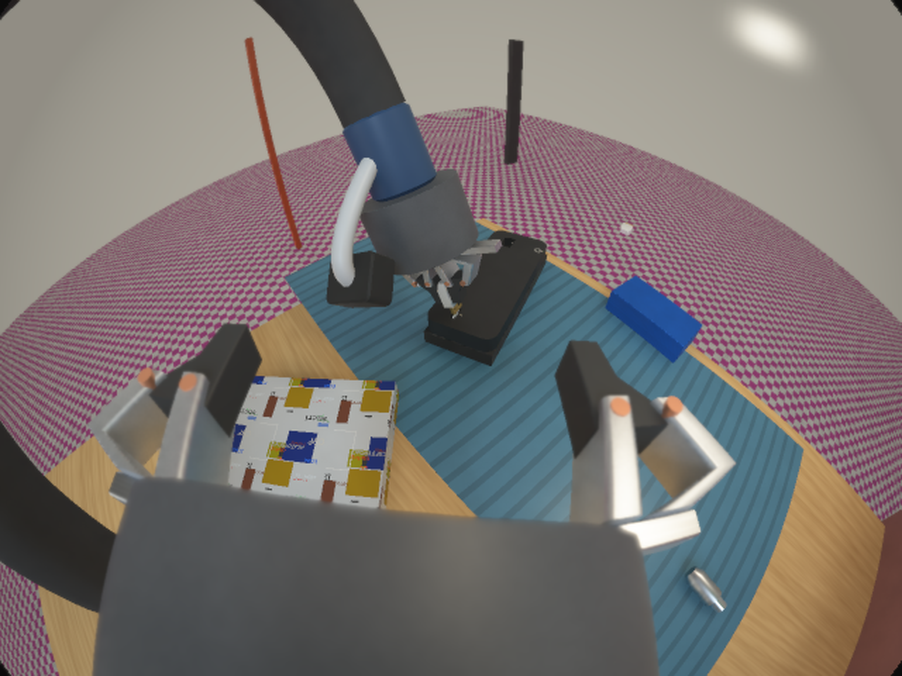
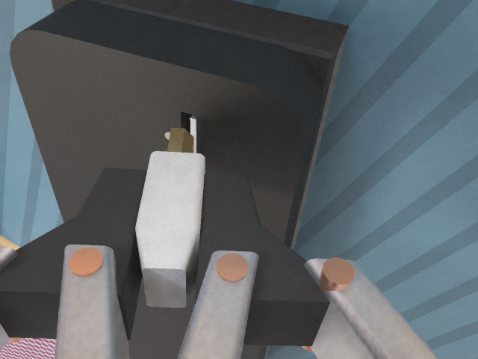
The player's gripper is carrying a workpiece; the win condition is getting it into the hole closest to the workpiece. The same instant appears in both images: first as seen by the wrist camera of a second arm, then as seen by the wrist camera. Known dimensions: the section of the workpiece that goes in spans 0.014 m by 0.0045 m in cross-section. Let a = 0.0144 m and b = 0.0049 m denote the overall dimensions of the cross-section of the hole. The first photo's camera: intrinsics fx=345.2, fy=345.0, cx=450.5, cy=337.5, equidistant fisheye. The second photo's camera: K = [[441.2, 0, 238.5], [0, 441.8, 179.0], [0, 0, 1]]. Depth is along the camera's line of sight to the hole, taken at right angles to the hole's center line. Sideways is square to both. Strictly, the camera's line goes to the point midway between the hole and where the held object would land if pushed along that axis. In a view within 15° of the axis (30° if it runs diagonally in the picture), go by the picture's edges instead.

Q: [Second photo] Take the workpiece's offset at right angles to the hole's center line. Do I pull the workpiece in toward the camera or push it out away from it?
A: Pull it in toward the camera, 1.0 mm.

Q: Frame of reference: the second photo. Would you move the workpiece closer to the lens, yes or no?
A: Yes

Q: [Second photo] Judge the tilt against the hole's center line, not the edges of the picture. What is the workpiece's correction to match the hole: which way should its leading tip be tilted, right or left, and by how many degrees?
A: Right, 18 degrees

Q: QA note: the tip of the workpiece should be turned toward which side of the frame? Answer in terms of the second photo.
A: Right
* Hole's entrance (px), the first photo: (455, 313)
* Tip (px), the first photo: (456, 310)
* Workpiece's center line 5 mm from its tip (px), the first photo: (454, 305)
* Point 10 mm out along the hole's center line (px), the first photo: (455, 305)
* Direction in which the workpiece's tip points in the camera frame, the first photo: [0.33, 0.75, 0.58]
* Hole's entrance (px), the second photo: (191, 141)
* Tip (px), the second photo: (183, 153)
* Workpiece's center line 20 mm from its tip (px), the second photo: (173, 227)
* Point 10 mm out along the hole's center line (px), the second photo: (170, 171)
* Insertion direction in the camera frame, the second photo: [0.35, -0.64, 0.68]
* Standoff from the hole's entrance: 3.4 mm
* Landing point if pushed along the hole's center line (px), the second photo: (189, 144)
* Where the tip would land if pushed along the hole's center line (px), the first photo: (456, 312)
